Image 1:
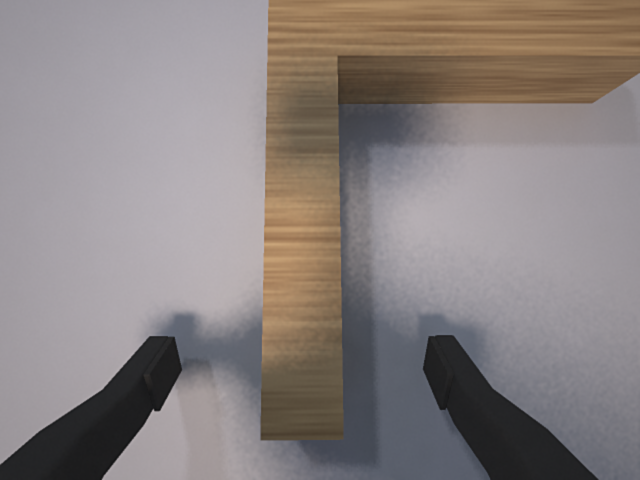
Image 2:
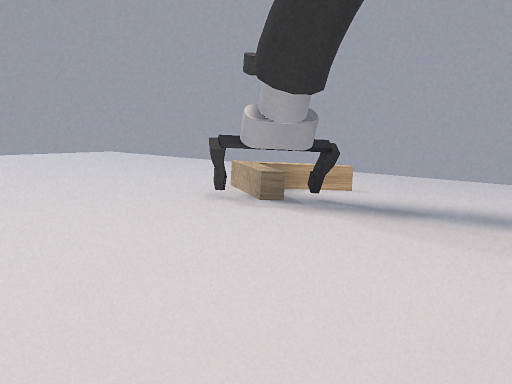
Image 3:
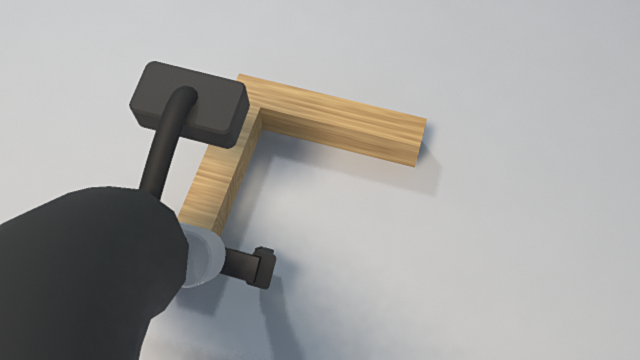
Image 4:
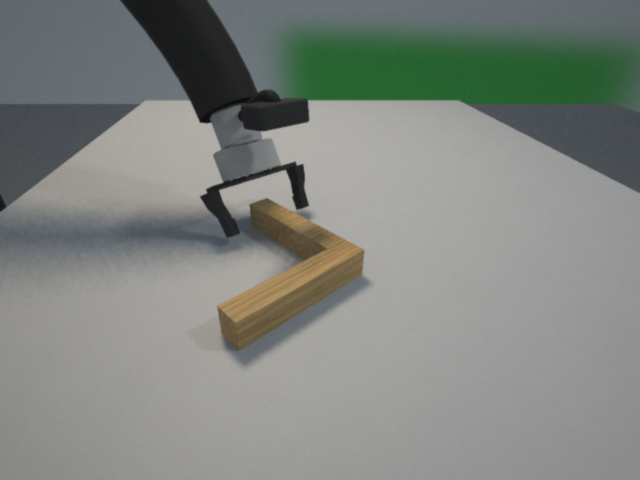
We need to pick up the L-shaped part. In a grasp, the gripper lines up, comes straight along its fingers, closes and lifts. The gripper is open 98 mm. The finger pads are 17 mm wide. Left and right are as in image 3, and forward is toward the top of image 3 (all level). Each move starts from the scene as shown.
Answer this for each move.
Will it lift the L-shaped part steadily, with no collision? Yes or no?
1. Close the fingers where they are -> Yes
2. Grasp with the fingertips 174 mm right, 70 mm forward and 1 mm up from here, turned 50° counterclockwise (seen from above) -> No
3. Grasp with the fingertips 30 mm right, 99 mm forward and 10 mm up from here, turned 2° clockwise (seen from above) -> Yes
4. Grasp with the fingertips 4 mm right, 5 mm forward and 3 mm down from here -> Yes
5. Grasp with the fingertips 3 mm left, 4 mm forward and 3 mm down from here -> Yes
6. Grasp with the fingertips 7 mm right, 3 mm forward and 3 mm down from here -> Yes
